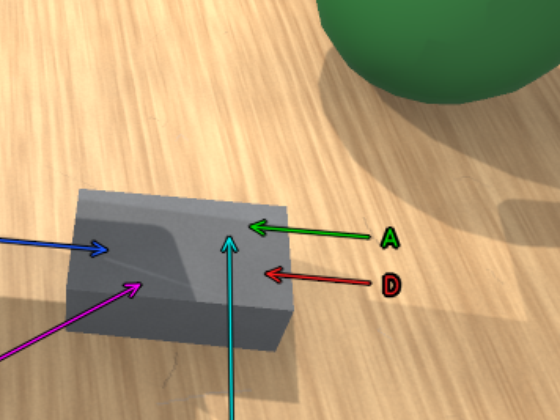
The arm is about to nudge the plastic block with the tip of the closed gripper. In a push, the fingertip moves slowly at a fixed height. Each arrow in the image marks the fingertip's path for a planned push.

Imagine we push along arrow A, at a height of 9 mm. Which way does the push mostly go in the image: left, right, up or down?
left

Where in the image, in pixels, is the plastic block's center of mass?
(175, 269)

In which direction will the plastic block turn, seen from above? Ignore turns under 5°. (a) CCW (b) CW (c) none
a
